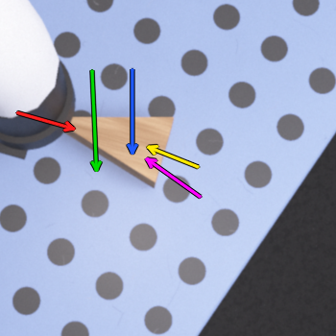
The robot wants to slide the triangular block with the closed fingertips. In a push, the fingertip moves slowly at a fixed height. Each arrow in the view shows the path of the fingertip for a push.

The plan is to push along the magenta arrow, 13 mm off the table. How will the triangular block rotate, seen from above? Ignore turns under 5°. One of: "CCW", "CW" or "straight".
straight
